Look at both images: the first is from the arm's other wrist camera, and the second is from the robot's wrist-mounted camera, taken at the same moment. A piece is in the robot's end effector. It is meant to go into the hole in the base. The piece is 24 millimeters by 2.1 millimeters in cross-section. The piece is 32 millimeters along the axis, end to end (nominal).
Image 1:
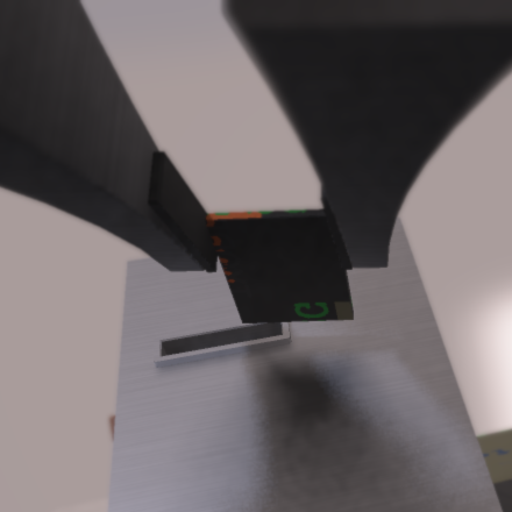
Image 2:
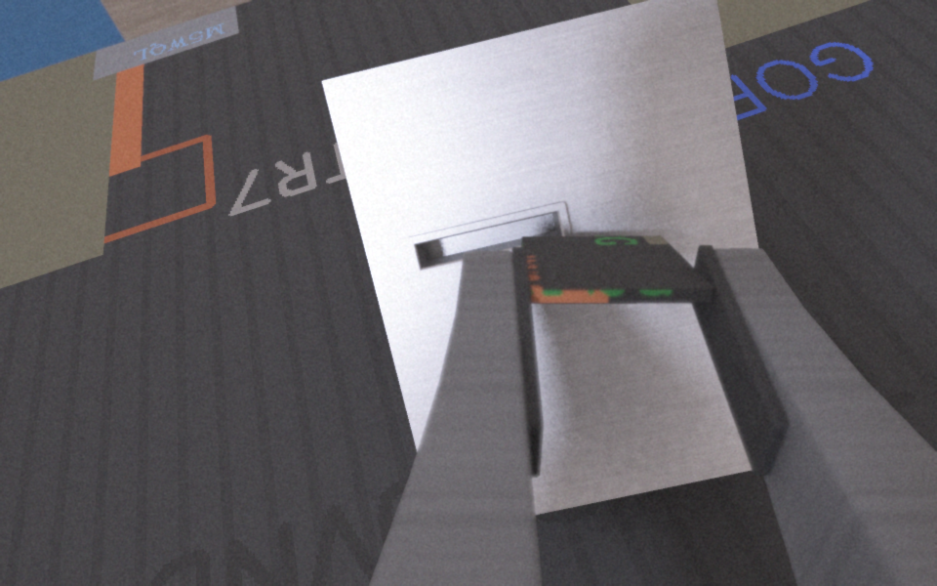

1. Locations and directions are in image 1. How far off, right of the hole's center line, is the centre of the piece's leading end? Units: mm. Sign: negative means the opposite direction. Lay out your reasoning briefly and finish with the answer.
Leading end at (298, 318), hole at (221, 337)
Gap along the axis ≈ 5.3 mm
Pushed straight in, it lands at (301, 335)
Its miss has a component of 77.9 px right
Scale that way ≈ 4.62 px/mm
Offset = 77.9 / 4.62 = 16.9 mm
Final answer: 16.9
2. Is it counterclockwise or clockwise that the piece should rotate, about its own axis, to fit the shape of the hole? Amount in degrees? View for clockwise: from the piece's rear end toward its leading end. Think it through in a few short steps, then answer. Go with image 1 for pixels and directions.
Across its leading end, its midline runs from (243, 320) to (353, 316)
Matched to the hole, that would run from (242, 329) to (352, 307)
So it's rolled about 12° clockwise
Final answer: counterclockwise, 12 degrees
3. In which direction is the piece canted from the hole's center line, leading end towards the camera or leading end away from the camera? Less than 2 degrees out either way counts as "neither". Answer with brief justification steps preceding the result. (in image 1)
If it were straight, the piece would be seen about 45° from end-on
It's seen about 38° from end-on
Its rear end leans 45 - 38 = 7° towards the camera, so its leading end points away from the camera
Final answer: away
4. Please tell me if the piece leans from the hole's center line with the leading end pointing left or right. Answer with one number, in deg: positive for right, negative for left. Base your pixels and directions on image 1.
3
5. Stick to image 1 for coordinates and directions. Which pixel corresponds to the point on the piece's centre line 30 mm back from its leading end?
(272, 221)
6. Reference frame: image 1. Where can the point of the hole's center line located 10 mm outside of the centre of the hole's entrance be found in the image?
(212, 305)
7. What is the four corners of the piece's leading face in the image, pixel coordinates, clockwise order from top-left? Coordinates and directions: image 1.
(243, 316), (353, 312), (353, 320), (242, 324)
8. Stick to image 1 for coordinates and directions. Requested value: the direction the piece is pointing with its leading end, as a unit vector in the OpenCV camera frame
[0.05, 0.64, 0.77]
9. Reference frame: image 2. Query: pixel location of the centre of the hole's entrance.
(488, 240)
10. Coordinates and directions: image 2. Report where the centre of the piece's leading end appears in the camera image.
(590, 241)
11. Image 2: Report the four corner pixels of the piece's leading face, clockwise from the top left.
(521, 236), (661, 235), (660, 247), (521, 248)
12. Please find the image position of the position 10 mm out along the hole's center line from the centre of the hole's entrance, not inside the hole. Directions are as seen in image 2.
(489, 246)
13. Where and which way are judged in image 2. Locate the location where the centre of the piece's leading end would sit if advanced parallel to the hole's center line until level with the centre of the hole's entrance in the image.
(586, 238)
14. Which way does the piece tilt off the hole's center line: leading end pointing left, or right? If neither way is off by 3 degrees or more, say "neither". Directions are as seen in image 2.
neither
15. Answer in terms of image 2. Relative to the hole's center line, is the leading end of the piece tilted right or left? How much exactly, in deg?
right, 1 degree
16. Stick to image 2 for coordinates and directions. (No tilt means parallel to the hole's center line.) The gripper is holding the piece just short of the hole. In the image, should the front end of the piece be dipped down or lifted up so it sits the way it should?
down
